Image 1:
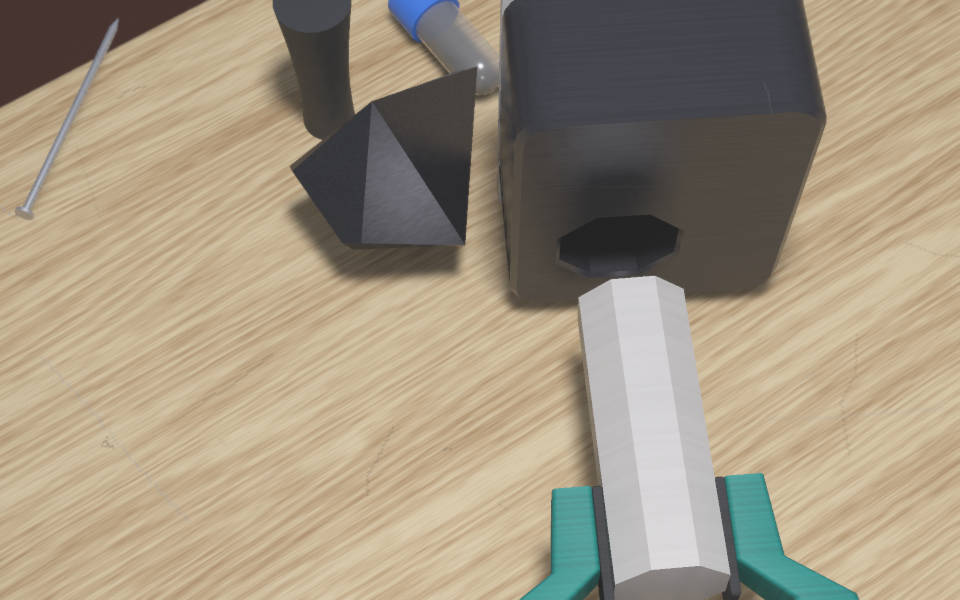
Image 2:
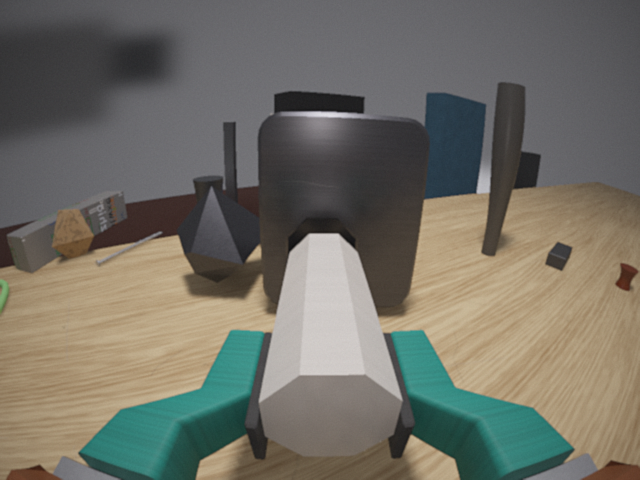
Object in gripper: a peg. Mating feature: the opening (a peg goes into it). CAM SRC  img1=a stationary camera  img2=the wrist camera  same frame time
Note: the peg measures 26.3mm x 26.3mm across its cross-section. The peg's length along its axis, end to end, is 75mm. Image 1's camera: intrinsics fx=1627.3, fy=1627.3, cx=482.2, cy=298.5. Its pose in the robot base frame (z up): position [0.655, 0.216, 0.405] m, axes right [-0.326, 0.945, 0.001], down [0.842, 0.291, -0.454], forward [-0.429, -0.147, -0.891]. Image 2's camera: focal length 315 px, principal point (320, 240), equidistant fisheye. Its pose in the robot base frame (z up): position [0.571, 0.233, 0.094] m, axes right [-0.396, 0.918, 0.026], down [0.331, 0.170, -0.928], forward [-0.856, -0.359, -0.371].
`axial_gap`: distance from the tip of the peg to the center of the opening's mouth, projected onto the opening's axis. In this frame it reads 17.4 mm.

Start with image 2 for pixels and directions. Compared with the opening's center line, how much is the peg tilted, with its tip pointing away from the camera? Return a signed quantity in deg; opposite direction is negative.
3

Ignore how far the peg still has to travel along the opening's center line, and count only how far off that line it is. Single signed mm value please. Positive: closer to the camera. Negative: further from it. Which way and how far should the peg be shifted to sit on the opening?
-1.9

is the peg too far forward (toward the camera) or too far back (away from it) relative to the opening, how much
too far forward, 1.9 mm
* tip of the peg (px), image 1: (629, 303)
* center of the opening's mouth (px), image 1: (618, 247)
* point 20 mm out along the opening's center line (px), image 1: (627, 316)
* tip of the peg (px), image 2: (323, 265)
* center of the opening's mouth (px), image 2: (321, 252)
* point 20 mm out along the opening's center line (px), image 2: (321, 272)
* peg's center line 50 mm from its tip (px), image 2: (327, 344)
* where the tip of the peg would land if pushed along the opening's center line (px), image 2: (323, 248)
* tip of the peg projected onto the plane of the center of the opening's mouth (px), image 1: (622, 243)
